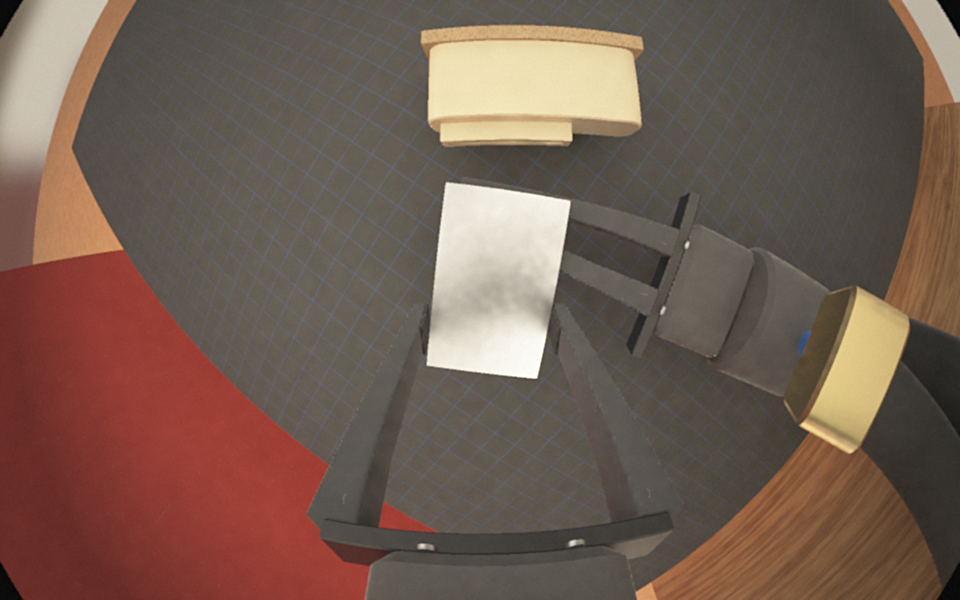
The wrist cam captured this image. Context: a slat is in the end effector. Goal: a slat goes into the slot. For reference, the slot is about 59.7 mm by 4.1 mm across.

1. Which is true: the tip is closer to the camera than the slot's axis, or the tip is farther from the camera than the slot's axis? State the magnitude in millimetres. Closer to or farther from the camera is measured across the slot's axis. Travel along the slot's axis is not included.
Closer, 18.3 mm

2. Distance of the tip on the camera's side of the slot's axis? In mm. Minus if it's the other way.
18.3

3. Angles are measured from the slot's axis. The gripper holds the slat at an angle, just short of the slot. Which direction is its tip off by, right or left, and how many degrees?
Right, 8.7 degrees

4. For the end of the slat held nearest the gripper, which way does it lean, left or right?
left

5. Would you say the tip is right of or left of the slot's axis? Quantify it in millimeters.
Right, 0.9 mm

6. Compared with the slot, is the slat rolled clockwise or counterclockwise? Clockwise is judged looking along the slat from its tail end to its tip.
Clockwise

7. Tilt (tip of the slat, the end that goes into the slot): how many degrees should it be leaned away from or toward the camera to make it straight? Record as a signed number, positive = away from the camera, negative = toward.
4.0°

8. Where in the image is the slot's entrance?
[506, 142]

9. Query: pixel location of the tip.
[509, 190]

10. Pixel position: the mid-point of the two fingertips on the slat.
[489, 317]

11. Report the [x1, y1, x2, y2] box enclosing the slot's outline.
[448, 142, 564, 145]

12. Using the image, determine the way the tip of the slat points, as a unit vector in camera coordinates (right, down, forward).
[0.13, -0.95, -0.27]

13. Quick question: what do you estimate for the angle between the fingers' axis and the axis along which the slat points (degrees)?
77.5°

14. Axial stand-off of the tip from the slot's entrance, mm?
28.3 mm

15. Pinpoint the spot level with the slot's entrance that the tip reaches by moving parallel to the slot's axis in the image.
[507, 132]
